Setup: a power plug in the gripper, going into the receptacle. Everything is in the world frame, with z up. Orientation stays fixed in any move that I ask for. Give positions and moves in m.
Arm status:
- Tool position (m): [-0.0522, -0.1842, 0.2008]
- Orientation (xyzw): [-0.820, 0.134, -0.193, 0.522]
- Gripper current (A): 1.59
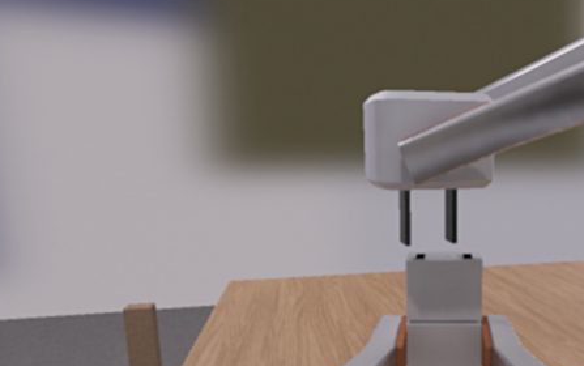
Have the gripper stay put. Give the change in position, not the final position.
[0.0000, 0.0000, 0.0000]
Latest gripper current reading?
1.59 A
